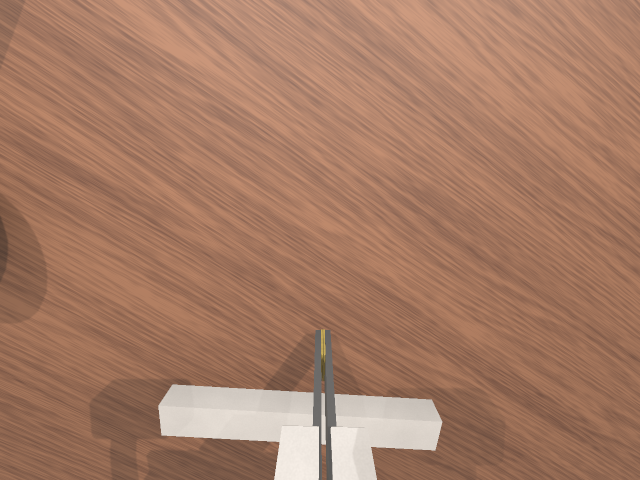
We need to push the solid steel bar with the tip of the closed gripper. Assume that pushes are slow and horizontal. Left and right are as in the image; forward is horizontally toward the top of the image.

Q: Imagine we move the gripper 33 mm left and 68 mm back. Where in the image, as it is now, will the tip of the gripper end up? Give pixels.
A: (271, 430)

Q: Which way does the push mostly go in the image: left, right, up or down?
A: down

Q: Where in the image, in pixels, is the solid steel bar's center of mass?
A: (301, 416)

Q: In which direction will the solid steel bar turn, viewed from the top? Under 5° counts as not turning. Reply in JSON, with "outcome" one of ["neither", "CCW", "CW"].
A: {"outcome": "CCW"}
